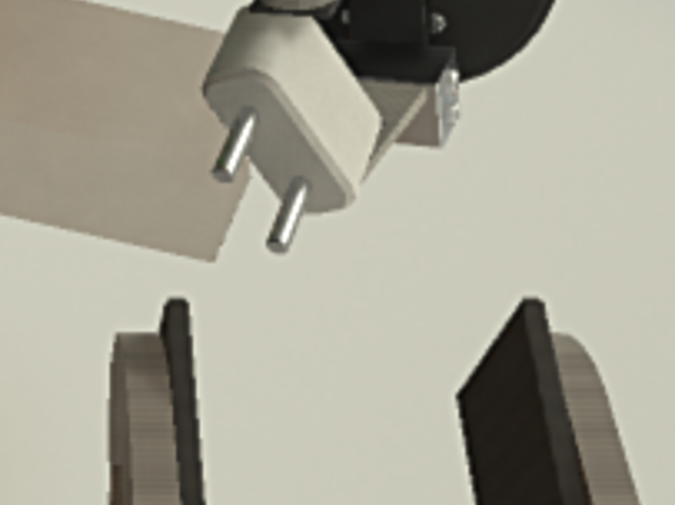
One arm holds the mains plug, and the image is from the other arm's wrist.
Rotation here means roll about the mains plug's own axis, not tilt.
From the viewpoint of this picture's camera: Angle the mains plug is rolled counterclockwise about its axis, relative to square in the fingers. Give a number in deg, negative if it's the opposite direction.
22.2
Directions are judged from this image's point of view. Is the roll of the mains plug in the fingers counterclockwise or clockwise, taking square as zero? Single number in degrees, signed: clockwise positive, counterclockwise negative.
-22.2
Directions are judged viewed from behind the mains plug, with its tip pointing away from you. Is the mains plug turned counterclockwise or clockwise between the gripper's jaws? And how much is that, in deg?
Clockwise, 22.2°
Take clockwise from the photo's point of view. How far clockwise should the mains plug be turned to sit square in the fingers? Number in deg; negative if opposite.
22.2
